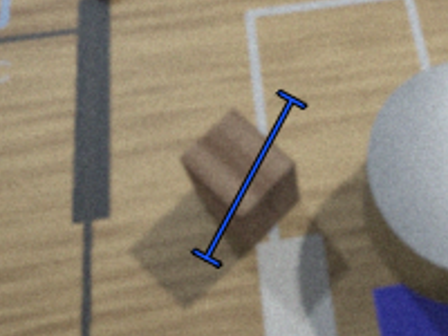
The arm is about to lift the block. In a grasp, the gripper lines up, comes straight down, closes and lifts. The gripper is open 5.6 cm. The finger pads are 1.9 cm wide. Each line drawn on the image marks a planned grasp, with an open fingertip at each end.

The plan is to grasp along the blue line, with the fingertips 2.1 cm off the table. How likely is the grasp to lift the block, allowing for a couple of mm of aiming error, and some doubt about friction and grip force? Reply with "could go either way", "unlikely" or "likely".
likely
